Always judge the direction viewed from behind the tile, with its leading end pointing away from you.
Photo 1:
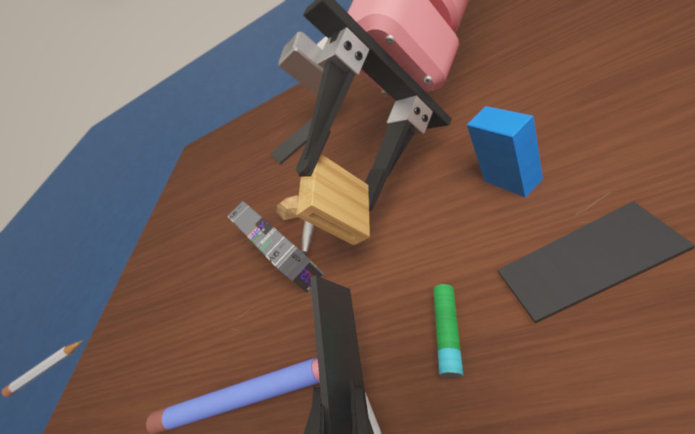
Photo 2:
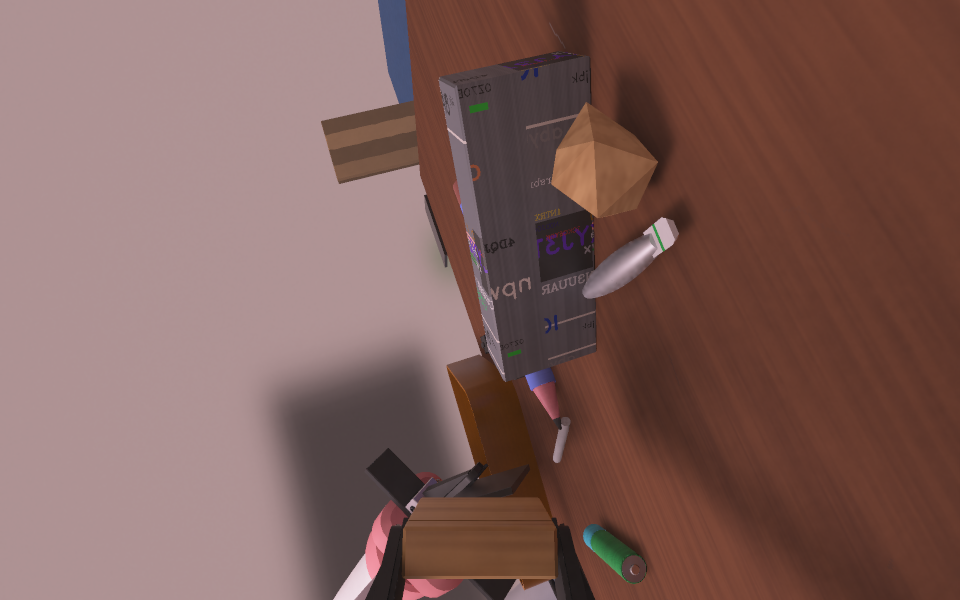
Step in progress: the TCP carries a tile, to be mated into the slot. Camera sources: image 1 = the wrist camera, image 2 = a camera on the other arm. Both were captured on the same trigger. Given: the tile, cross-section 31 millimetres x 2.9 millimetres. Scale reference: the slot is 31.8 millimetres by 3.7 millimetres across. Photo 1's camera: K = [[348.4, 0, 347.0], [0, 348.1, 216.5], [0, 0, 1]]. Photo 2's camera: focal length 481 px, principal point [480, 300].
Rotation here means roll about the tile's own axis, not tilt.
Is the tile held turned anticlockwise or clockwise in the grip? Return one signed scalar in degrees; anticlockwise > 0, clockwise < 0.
30
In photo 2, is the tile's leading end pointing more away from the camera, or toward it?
Toward
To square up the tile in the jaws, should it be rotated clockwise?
Yes
